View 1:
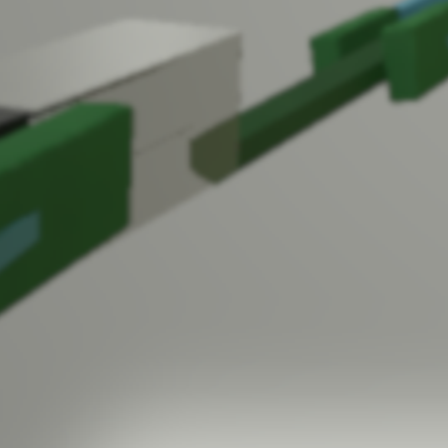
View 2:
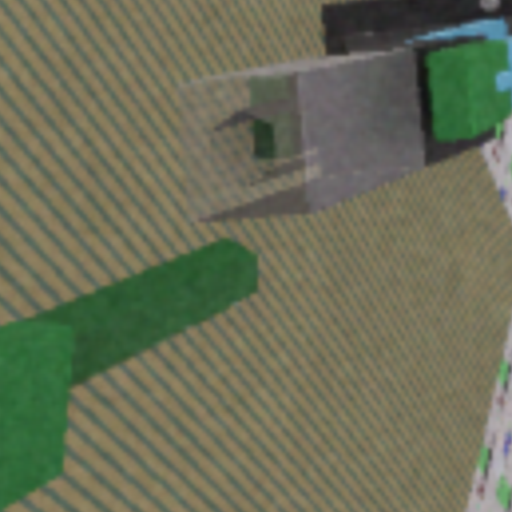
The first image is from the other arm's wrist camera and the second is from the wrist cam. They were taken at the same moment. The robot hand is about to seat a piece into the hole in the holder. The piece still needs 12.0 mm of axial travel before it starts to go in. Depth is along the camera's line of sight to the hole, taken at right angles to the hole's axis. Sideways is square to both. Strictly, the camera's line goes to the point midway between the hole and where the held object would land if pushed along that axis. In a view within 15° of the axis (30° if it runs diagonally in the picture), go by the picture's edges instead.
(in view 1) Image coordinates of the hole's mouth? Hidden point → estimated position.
[183, 93]

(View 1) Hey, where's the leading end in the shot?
[214, 156]

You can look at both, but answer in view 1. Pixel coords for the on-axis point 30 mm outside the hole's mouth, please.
[321, 34]

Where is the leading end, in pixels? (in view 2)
[227, 273]

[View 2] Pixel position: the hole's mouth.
[242, 148]

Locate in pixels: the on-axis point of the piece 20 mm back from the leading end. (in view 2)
[114, 324]

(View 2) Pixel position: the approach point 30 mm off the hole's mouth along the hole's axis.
[70, 198]

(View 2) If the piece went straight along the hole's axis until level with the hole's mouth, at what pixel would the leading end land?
[284, 247]

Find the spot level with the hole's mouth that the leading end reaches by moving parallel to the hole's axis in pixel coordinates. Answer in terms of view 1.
[150, 190]

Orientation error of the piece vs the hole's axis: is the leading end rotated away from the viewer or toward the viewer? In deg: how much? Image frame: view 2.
away, 2°

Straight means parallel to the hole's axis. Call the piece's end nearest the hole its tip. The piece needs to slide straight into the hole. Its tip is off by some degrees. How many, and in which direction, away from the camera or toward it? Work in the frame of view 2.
2 degrees, away from the camera.

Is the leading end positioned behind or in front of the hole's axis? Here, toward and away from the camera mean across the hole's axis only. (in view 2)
in front

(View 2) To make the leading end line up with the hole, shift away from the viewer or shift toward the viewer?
away

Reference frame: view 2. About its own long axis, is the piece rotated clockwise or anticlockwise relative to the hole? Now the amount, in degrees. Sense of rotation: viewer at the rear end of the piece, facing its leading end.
clockwise, 4°
